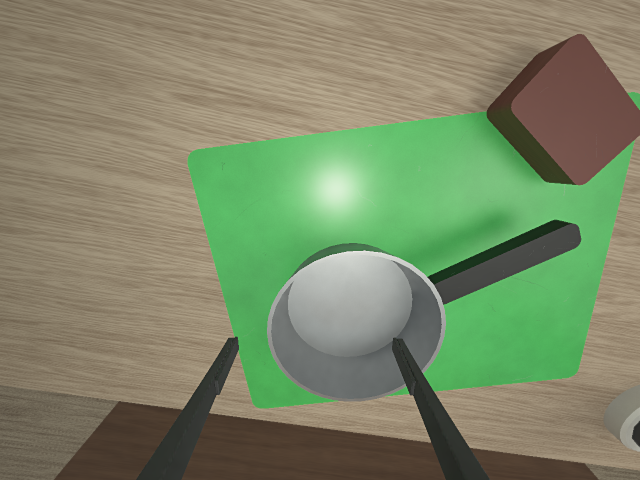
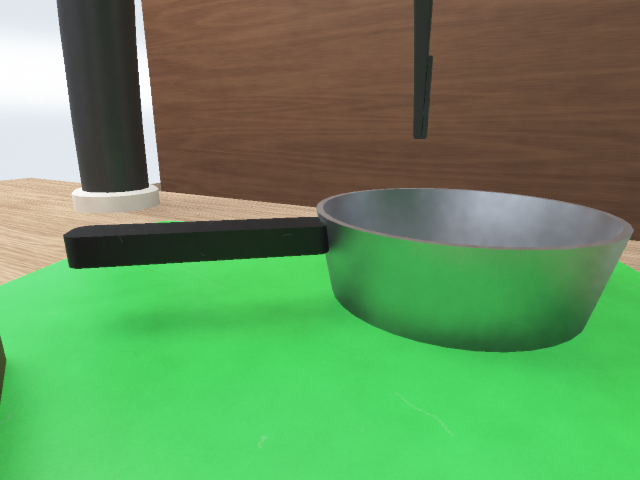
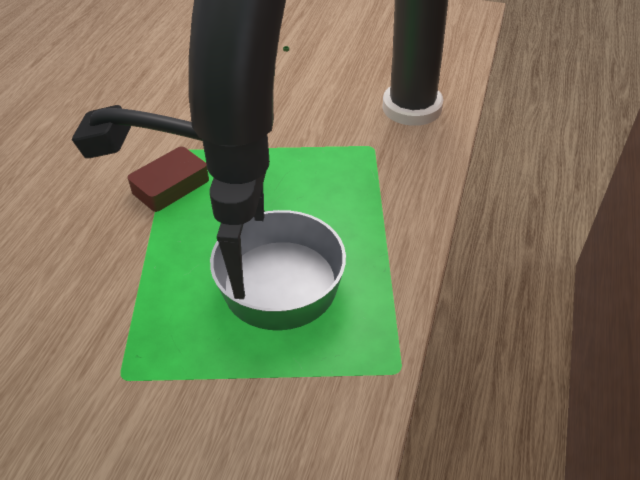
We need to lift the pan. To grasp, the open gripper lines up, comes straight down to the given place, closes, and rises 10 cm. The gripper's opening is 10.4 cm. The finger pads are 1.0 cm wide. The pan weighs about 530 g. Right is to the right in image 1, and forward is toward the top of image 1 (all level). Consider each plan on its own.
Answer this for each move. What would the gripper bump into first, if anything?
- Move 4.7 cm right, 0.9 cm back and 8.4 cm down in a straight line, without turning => The pan
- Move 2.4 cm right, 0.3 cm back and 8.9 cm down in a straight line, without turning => The pan
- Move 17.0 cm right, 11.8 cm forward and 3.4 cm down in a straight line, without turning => Nothing
